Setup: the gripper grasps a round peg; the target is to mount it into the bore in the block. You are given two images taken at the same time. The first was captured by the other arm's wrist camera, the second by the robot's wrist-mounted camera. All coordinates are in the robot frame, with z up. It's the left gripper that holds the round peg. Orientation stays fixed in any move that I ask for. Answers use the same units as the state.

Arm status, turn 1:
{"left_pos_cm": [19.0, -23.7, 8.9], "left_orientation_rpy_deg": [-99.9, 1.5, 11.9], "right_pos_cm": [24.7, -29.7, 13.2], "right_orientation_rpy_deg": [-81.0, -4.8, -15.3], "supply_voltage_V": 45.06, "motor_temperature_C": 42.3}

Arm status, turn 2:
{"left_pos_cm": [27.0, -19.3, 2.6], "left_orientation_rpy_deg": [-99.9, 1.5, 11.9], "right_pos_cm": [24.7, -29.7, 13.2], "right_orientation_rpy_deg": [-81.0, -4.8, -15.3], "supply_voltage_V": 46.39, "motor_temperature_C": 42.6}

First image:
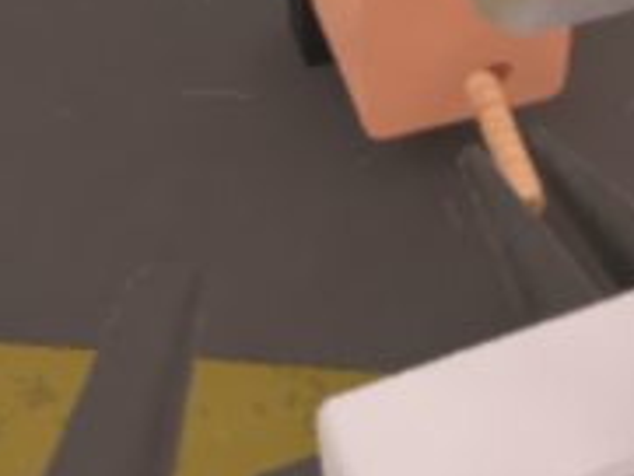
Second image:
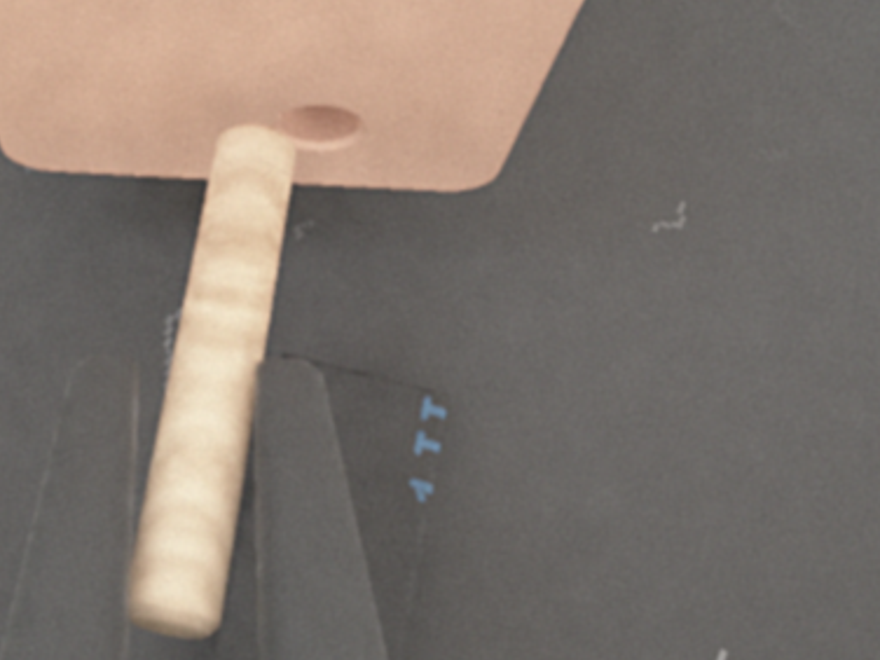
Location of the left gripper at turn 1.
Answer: [19.0, -23.7, 8.9]
